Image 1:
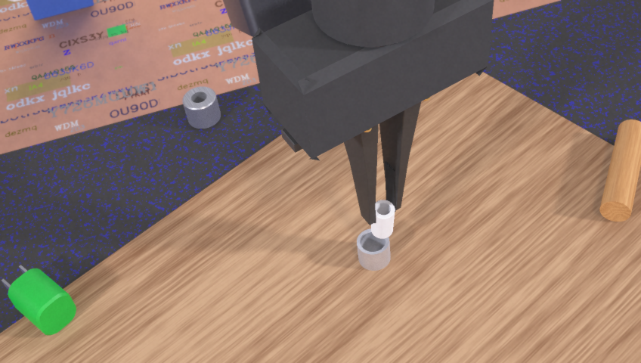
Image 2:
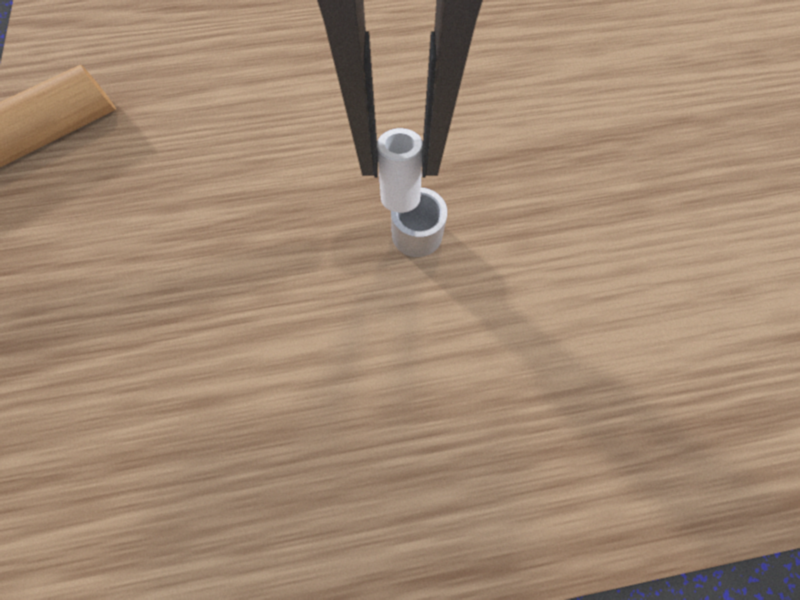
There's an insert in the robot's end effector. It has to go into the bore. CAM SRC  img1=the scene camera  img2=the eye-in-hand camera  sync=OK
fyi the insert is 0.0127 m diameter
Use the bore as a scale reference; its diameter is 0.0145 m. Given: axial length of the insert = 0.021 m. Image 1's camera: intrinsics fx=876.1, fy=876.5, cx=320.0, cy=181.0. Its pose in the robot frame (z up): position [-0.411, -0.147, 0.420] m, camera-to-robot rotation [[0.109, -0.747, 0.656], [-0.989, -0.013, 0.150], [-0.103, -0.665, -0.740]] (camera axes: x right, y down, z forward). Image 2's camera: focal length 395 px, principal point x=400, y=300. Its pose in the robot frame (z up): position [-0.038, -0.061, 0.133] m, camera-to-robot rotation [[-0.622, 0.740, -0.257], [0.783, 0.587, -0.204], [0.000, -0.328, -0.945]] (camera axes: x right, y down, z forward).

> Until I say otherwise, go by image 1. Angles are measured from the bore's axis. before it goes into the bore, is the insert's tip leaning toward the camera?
no

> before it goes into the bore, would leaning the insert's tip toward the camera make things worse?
no

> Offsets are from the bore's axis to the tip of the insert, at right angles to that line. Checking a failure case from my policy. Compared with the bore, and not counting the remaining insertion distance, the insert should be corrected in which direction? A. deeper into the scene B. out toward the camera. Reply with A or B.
B

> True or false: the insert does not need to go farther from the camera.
True
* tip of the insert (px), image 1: x=381, y=229
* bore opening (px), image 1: x=372, y=241
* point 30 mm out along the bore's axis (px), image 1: x=369, y=208
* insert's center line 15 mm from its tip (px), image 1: x=383, y=215
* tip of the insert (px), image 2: x=400, y=197
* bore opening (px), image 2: x=419, y=211
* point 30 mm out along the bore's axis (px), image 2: x=424, y=151
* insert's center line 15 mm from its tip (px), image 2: x=400, y=161
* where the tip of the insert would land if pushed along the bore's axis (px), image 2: x=400, y=209
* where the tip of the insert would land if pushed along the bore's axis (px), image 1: x=382, y=237

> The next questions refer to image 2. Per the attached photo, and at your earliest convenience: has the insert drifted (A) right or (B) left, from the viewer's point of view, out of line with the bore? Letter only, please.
B

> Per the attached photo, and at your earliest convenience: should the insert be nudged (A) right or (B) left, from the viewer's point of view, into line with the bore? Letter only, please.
A

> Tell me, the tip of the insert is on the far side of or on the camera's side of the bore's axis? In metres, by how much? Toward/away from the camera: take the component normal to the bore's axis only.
0.0005 m to the far side

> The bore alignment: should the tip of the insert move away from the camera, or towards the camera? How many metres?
0.0005 m towards

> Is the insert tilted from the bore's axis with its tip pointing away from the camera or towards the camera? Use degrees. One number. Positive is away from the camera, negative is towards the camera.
-8

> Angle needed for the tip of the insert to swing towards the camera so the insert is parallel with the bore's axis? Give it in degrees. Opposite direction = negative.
-8
